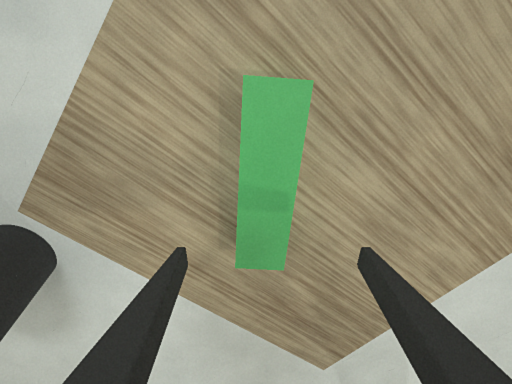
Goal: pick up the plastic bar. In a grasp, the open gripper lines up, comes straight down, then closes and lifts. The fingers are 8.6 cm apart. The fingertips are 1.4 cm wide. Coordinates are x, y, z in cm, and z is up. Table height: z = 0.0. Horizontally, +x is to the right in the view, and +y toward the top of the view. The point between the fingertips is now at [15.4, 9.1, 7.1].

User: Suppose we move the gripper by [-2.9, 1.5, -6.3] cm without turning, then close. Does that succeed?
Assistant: No.

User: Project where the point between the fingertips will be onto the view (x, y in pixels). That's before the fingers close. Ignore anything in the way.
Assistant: [226, 179]

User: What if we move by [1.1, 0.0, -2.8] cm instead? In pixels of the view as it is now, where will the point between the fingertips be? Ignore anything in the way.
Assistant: [287, 224]

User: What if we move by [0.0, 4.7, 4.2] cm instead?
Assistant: [291, 222]

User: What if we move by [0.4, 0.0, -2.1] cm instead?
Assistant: [277, 231]

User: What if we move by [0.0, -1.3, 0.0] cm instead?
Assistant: [272, 275]

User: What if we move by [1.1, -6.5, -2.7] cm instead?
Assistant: [282, 302]

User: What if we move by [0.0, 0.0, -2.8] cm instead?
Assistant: [269, 224]

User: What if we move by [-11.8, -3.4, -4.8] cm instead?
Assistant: [107, 248]

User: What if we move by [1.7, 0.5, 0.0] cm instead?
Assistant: [309, 248]
